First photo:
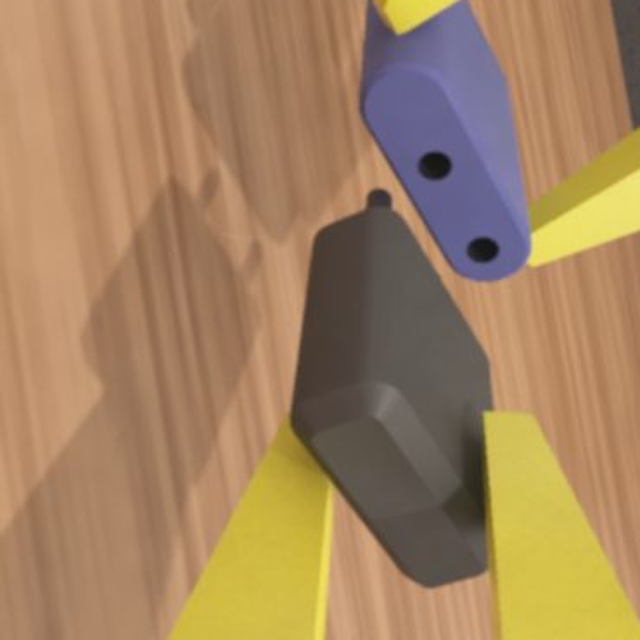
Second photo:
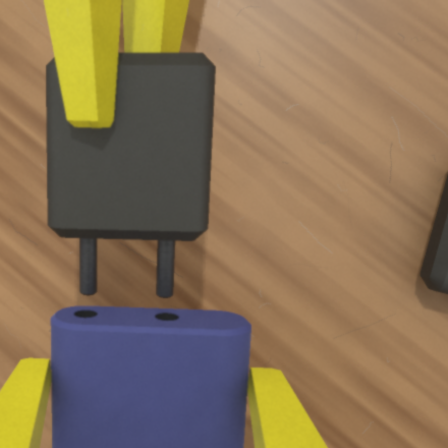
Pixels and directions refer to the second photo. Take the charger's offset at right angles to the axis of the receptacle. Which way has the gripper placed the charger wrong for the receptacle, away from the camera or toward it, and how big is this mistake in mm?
Away from the camera, 10.4 mm.

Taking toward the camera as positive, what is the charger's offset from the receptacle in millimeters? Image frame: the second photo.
-10.4 mm

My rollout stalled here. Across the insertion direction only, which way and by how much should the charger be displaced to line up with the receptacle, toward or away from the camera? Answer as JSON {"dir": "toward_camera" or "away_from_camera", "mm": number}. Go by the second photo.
{"dir": "toward_camera", "mm": 10.4}
